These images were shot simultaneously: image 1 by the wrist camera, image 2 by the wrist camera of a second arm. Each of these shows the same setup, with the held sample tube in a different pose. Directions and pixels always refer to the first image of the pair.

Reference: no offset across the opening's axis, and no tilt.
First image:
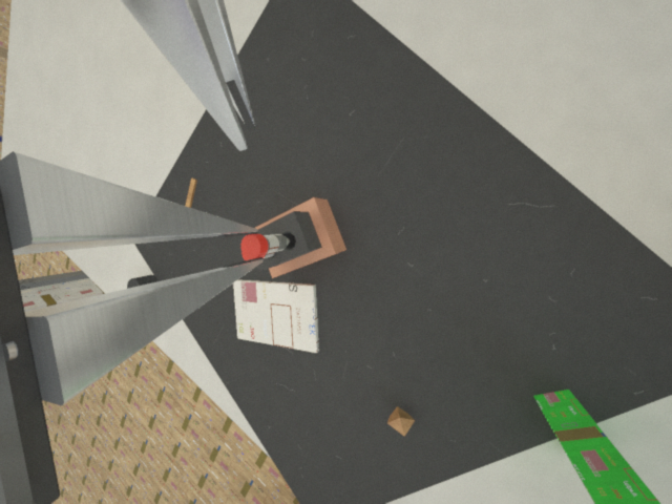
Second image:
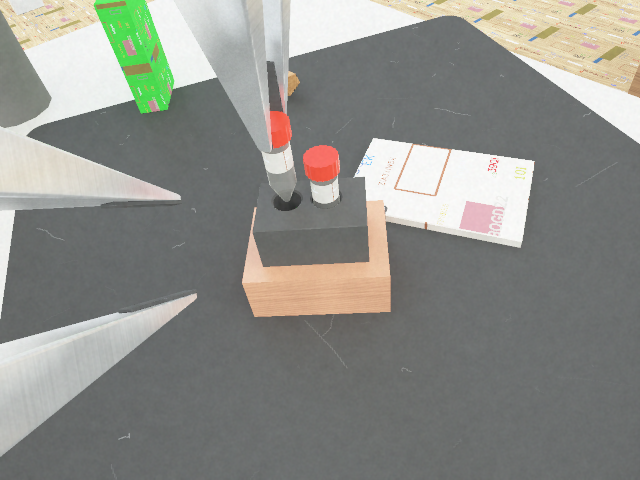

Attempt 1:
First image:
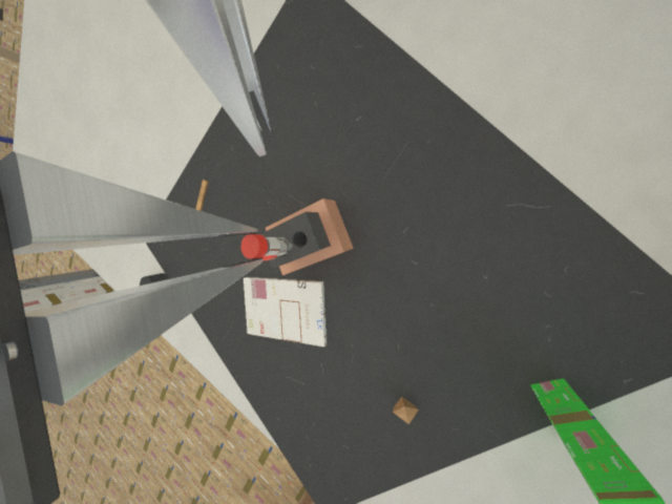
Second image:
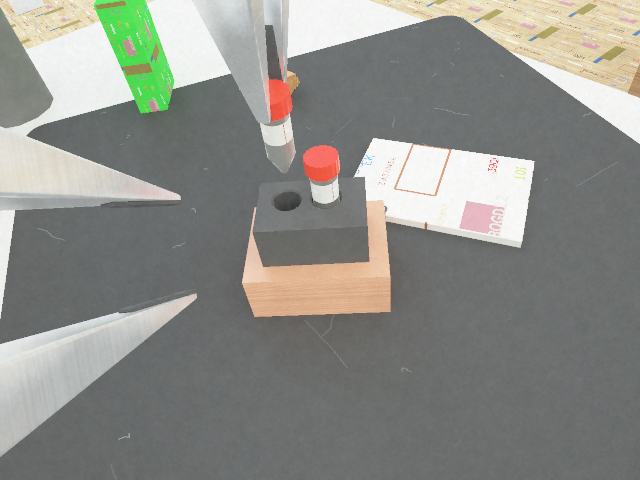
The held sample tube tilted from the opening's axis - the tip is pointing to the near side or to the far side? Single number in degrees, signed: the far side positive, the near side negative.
-3
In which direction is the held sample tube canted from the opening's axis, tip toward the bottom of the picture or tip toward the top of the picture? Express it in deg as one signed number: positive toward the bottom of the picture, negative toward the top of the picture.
6
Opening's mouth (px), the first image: (299, 239)
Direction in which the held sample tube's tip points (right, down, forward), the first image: [0.46, 0.01, 0.89]

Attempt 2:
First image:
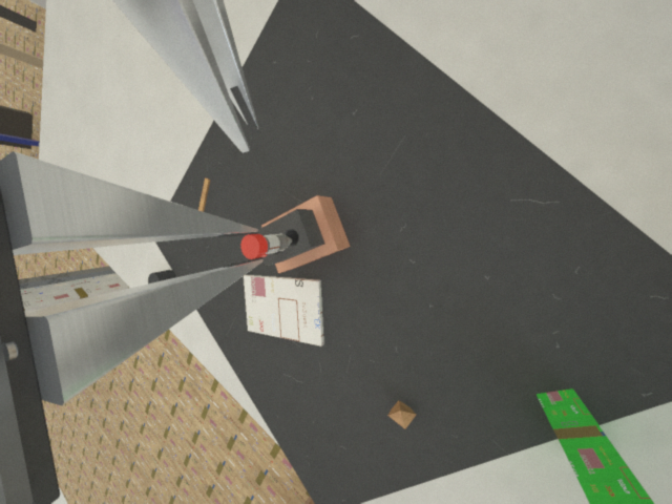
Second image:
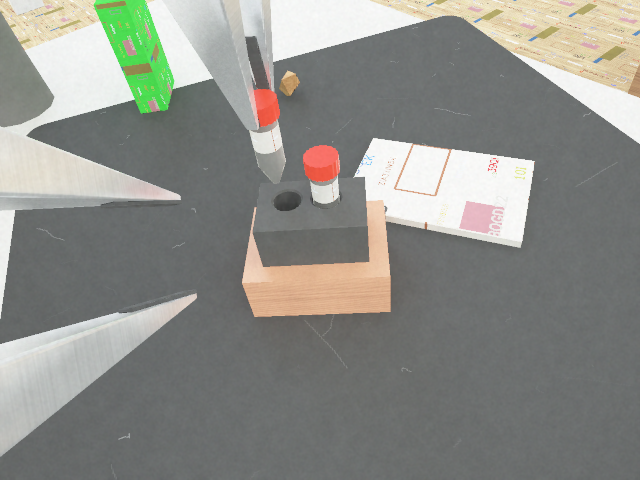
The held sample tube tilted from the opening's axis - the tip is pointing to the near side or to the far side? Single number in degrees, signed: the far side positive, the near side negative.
0
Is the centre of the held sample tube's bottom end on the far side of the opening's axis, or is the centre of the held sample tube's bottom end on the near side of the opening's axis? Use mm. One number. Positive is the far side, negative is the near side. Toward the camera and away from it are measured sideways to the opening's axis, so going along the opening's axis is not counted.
-5
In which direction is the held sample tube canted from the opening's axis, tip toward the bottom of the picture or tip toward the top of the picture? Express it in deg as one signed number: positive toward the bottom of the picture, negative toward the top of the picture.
0
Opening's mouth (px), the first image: (291, 237)
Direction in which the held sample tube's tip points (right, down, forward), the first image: [0.45, -0.10, 0.89]
